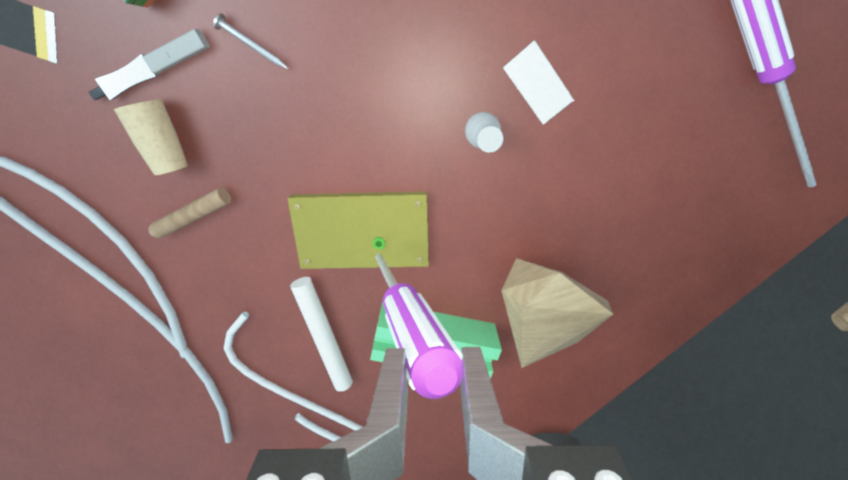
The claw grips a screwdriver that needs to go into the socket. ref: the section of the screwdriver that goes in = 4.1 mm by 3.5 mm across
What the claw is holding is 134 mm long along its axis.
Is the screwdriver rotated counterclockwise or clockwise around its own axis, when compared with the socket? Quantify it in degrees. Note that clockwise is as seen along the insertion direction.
Can't tell exactly from this view: probably between 16° clockwise and 26° counterclockwise. A closer look or another angle would help.
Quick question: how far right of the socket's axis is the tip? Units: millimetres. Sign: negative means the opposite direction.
1.8
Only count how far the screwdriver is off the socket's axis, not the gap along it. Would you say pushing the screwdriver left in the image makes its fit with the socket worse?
No
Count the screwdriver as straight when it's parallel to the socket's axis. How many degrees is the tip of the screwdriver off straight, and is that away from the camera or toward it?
16°, away from the camera
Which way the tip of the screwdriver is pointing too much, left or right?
It points too much to the left.
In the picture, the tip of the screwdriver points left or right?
left
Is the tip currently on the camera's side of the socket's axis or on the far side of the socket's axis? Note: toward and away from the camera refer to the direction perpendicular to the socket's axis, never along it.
camera's side
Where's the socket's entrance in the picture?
(378, 244)
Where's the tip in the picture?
(378, 256)
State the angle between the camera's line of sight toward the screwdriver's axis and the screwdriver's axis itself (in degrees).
16
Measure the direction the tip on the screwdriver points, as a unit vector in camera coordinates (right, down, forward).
[-0.23, -0.20, 0.95]
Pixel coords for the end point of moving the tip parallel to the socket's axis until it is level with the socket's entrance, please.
(382, 241)
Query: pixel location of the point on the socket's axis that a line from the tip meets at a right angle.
(374, 259)
